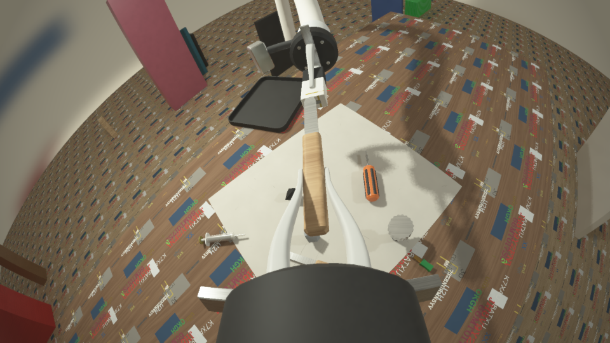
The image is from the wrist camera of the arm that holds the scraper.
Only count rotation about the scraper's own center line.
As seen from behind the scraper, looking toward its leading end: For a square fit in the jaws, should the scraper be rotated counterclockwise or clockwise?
clockwise

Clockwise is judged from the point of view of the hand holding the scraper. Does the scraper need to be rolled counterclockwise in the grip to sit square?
no

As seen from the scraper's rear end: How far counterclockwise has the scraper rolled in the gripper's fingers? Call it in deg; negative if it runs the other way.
12
